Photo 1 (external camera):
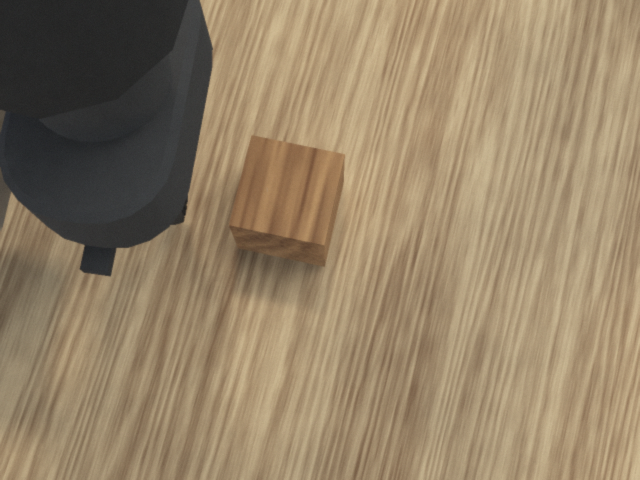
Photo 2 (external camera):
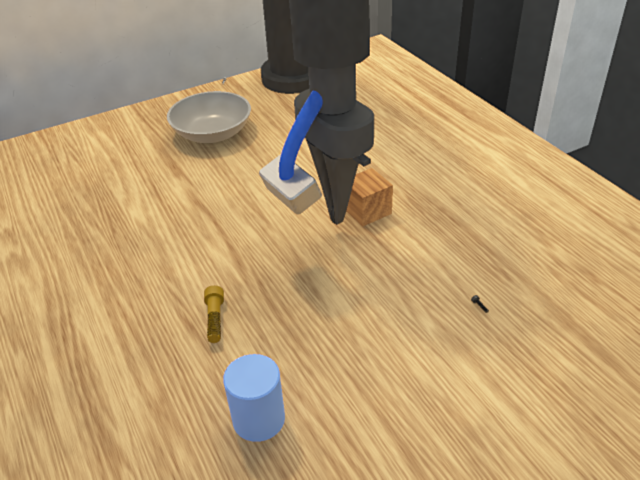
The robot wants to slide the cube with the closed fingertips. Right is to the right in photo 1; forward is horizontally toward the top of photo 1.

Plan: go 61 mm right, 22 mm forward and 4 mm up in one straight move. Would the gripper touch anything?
Yes.
